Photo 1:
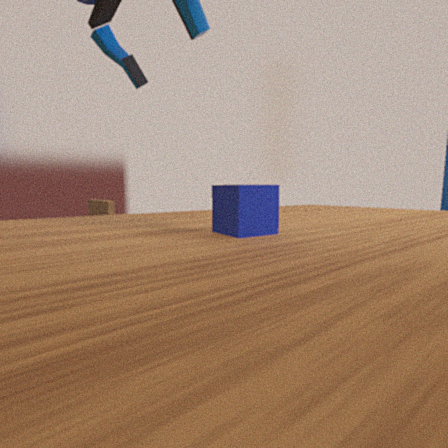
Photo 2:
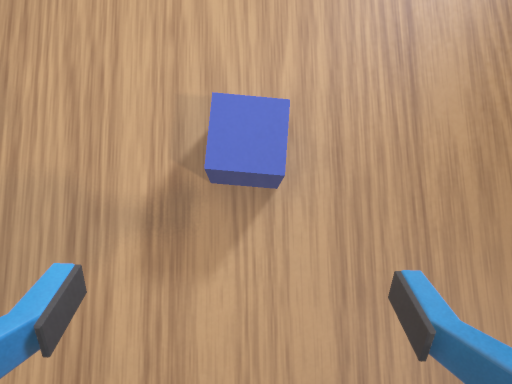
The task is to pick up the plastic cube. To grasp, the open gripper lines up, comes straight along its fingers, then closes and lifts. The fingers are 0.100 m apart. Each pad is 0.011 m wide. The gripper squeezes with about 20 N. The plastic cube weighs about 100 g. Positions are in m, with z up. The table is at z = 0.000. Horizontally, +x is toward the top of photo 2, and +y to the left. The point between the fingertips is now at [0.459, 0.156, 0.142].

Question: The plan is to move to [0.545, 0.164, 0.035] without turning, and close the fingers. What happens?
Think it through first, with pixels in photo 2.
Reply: Open fingertips: [151, 129] and [306, 134]
Their height above the table: 0.035 m
Way in: clear.
The fingers overlap it by 0.021 m from their tips.
Width at the pads: 0.048 m
Once gripped, the pads press on it head-on.
Weight: about 100 g
Center of mass: [247, 144]
The pads can hold that.
Answer: It's held firmly, and lifts cleanly.

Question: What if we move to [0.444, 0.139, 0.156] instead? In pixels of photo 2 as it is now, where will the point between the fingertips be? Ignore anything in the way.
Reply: [301, 339]

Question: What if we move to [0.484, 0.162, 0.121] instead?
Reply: [227, 211]
